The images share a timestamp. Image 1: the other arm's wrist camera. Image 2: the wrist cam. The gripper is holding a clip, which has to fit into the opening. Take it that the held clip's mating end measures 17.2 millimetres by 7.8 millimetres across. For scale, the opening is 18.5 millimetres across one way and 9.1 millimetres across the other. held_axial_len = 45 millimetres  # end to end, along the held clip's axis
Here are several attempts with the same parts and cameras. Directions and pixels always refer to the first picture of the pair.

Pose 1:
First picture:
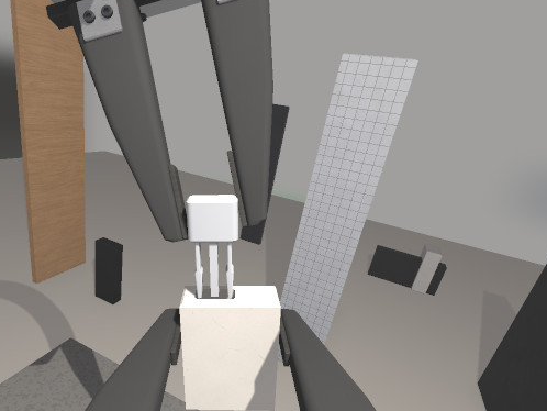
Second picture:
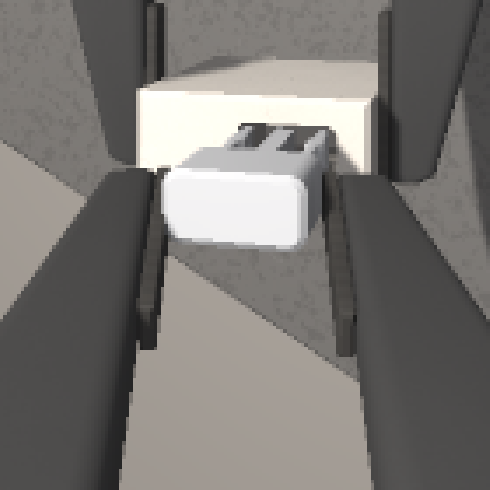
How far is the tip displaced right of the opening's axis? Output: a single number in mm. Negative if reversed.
0.0
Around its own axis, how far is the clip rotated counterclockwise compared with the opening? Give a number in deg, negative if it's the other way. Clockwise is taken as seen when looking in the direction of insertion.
0
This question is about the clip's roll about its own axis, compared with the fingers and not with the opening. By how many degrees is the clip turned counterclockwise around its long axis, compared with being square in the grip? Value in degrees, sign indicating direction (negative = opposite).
0
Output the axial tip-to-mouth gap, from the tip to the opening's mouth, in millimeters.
0.2

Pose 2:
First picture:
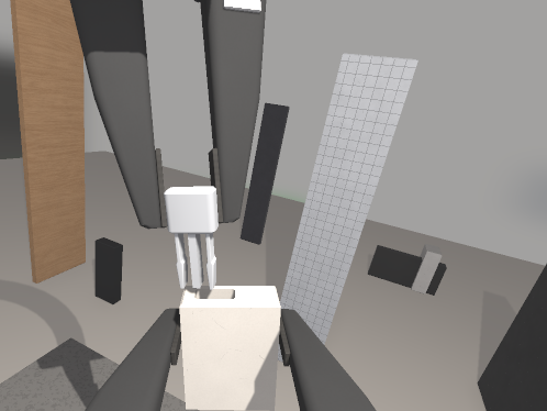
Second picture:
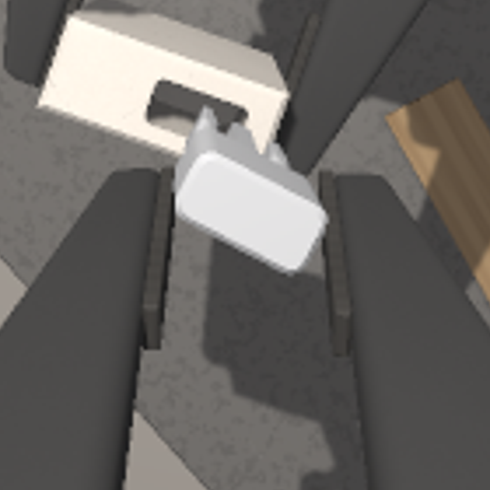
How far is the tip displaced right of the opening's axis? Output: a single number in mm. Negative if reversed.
-7.6
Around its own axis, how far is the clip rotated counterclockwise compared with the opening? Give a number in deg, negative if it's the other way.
-9
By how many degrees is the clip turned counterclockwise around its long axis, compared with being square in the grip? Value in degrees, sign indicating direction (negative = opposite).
-28
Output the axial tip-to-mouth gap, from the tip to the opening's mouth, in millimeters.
3.5

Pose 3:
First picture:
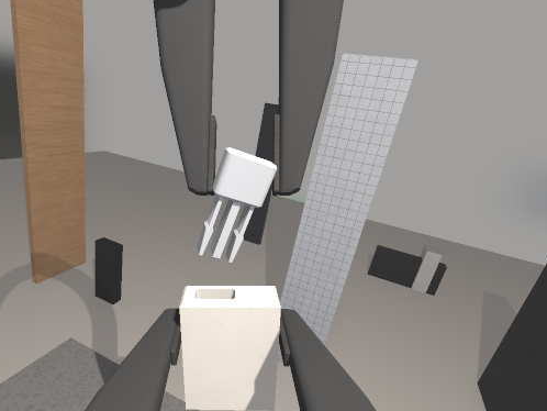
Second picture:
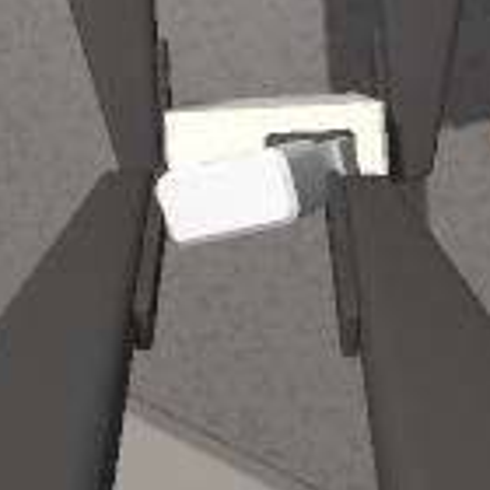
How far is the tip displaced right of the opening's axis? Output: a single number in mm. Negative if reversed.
0.0
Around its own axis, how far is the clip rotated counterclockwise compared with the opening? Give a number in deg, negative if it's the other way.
+11
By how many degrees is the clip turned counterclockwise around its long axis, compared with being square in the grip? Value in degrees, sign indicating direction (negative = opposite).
+15
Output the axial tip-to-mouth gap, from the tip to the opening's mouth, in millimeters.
19.5

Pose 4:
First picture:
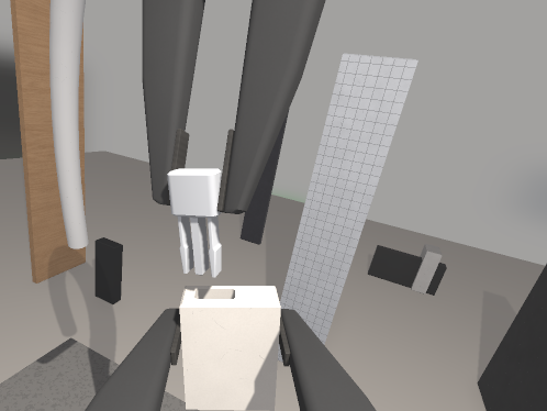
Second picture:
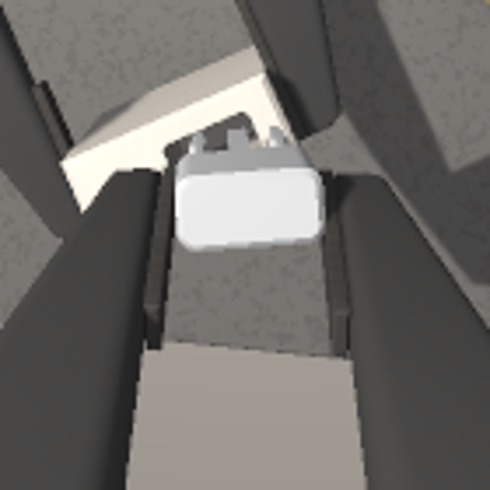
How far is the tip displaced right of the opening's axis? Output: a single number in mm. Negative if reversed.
-5.5
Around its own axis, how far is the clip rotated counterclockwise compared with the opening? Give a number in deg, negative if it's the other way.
-20
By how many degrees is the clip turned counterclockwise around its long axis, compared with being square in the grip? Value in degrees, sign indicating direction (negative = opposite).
+5
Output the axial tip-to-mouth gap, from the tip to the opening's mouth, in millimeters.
11.4
